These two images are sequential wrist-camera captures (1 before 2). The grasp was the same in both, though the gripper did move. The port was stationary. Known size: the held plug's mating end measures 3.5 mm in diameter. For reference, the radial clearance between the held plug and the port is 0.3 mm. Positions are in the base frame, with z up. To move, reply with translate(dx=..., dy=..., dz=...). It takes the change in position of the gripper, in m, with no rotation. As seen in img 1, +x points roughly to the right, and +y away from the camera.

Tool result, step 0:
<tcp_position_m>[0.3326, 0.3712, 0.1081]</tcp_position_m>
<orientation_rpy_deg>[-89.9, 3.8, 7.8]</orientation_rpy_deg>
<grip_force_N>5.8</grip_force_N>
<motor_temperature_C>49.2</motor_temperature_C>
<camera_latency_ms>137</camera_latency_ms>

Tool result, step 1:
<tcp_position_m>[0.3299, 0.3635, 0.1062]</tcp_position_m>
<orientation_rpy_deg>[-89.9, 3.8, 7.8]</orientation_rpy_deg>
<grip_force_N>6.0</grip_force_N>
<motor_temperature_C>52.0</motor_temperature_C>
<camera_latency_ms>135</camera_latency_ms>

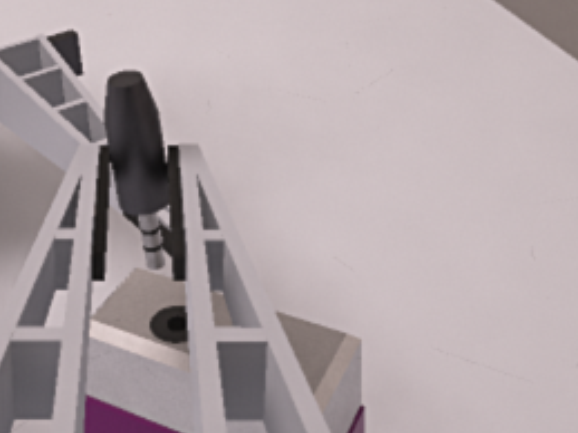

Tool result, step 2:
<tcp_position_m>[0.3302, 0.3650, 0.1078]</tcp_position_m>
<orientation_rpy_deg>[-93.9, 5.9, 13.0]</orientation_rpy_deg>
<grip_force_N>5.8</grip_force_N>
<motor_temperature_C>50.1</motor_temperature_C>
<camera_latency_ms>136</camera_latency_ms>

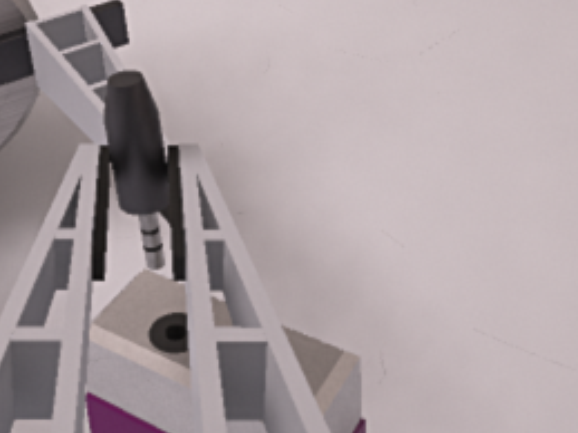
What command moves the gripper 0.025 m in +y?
translate(dx=0.0000, dy=0.0250, dz=0.0000)
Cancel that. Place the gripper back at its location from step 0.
translate(dx=0.0024, dy=0.0062, dz=0.0003)
